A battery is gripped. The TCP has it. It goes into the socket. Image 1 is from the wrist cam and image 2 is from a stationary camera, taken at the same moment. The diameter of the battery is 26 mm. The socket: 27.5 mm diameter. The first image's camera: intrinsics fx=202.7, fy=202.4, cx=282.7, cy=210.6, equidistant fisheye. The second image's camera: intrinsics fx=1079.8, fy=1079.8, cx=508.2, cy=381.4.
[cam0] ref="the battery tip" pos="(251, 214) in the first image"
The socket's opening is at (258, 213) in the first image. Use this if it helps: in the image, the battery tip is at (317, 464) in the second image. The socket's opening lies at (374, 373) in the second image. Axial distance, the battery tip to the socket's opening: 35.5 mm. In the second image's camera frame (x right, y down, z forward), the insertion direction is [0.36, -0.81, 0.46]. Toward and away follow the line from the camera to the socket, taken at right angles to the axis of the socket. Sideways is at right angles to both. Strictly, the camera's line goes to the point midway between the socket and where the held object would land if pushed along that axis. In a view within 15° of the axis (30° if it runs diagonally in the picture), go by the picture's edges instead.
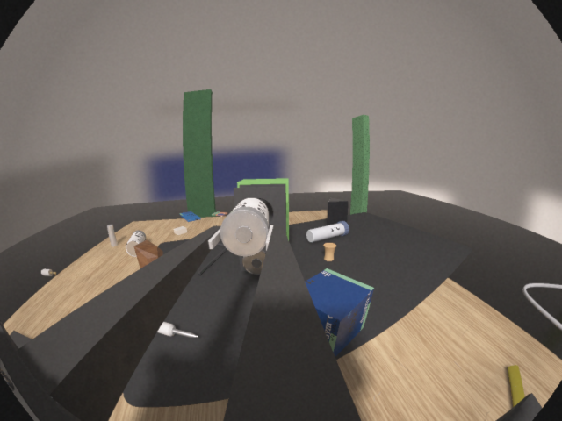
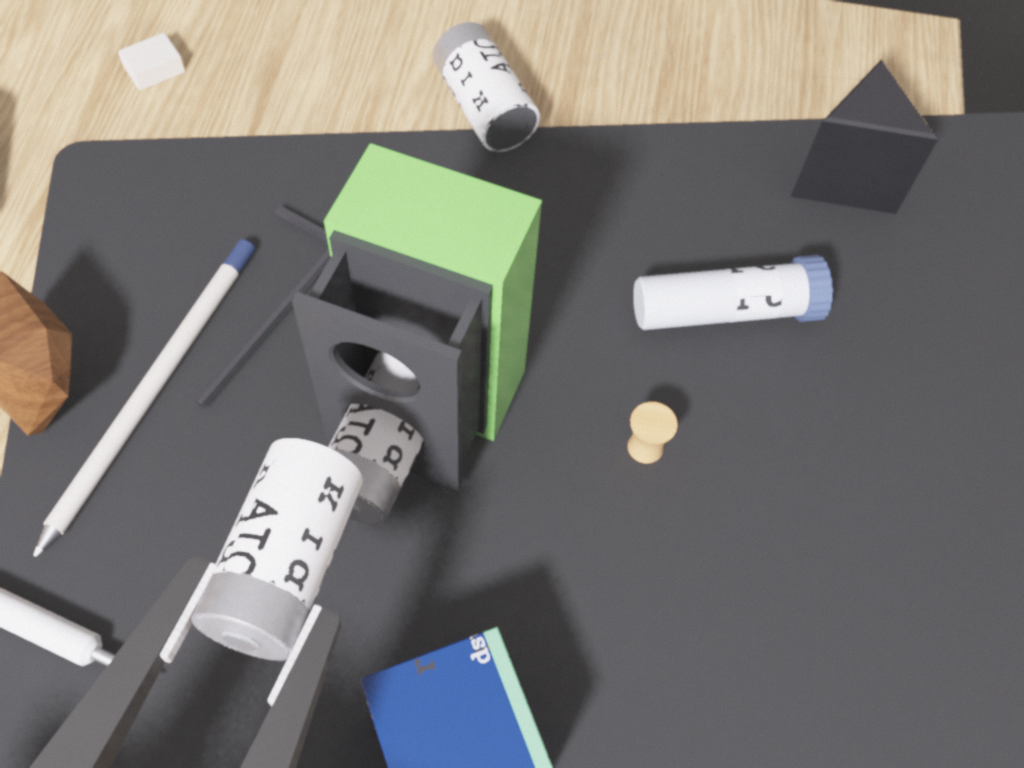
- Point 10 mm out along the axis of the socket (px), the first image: (256, 216)
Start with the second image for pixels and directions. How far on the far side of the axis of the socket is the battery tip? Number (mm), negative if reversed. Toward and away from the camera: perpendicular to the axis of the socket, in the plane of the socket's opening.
-8.2
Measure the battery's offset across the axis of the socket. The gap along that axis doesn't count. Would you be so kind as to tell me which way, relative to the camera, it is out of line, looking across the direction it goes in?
Toward the camera
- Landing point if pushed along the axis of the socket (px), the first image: (258, 204)
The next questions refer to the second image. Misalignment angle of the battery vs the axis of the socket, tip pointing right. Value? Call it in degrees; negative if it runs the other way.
-4
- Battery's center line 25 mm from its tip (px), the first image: (248, 222)
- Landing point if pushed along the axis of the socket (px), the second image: (373, 358)
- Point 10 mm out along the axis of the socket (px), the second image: (360, 401)
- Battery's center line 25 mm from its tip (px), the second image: (281, 547)
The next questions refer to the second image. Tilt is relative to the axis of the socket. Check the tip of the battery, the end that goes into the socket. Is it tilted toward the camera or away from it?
Away from it
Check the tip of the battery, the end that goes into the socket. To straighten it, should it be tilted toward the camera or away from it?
Toward the camera
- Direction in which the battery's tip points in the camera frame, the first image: [-0.07, -0.19, 0.98]
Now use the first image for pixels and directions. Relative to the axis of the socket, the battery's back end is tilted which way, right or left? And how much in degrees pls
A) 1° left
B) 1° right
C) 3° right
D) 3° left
C
